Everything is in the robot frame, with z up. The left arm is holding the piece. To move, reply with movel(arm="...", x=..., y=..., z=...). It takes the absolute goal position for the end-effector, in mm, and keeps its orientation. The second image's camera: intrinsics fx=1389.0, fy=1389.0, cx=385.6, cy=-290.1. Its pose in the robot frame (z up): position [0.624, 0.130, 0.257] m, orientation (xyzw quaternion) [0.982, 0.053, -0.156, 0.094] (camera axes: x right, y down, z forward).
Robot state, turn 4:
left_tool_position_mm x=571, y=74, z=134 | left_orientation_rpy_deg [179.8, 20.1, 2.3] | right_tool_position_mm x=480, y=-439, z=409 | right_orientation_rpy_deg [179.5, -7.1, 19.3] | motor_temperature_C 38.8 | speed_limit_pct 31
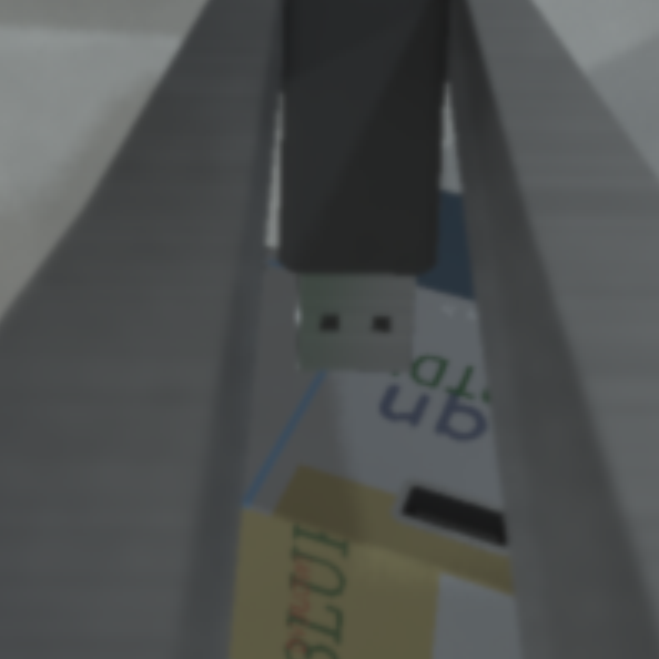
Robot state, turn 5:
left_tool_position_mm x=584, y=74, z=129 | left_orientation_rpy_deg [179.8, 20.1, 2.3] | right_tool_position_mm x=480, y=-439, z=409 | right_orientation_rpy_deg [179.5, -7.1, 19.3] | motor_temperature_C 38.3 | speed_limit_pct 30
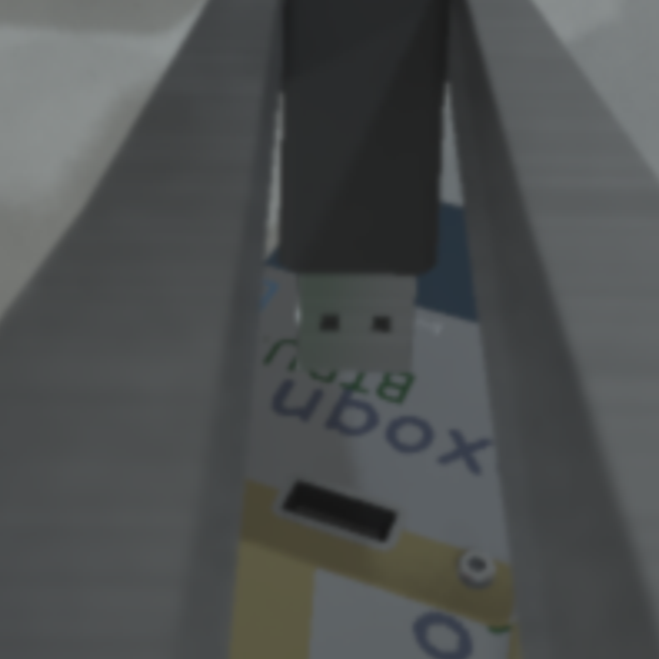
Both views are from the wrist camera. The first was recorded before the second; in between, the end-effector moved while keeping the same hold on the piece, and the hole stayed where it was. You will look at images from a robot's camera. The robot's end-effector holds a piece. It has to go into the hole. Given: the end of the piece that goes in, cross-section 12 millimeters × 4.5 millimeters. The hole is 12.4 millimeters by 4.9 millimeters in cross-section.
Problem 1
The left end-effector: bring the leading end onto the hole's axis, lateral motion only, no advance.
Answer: movel(arm="left", x=583, y=74, z=125)

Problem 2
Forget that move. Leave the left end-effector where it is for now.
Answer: movel(arm="left", x=584, y=74, z=129)
